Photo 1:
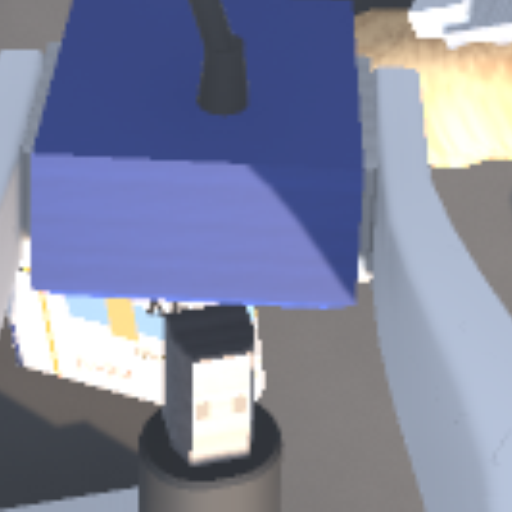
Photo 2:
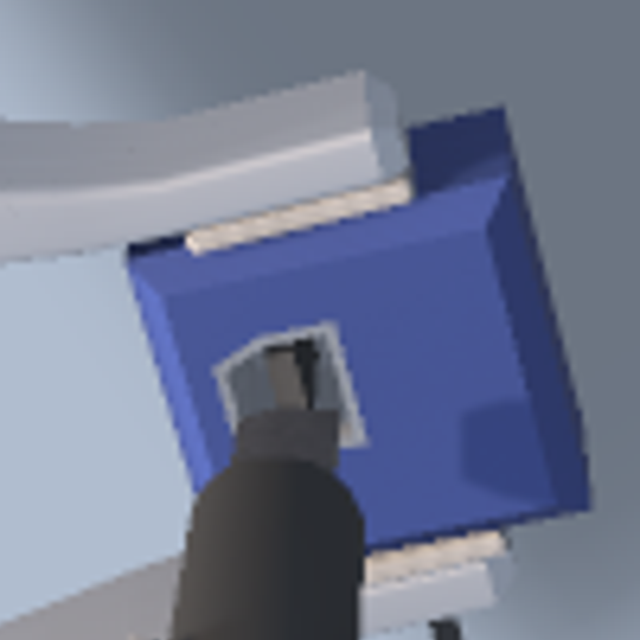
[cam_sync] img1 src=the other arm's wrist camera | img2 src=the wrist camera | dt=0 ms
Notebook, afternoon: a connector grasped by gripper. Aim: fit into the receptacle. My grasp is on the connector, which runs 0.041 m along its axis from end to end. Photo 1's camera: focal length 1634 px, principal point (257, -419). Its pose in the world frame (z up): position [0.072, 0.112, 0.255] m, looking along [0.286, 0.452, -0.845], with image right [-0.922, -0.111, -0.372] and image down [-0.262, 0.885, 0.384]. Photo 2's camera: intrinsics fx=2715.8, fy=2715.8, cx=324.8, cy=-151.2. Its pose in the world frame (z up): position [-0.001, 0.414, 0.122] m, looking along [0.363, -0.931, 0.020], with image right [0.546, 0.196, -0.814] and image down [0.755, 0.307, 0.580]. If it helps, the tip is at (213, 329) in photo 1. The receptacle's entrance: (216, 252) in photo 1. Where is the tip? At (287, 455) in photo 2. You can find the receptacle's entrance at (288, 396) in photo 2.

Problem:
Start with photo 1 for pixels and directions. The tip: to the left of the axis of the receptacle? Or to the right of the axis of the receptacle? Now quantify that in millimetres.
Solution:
0.0 mm
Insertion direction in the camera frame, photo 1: [0.04, -0.97, -0.25]
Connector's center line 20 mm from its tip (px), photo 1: (209, 504)
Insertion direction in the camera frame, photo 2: [0.03, -0.29, 0.96]
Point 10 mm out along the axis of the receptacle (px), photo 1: (213, 342)
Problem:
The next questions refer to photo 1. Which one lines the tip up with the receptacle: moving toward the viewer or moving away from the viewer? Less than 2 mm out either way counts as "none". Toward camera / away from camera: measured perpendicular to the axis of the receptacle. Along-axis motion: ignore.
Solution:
none
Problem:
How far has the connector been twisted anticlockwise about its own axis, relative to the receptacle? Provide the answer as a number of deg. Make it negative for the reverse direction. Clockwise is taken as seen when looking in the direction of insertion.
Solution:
-17
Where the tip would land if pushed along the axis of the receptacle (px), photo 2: (292, 395)
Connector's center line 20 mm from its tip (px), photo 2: (269, 609)
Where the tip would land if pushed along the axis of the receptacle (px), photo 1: (216, 249)
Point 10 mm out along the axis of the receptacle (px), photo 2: (281, 464)
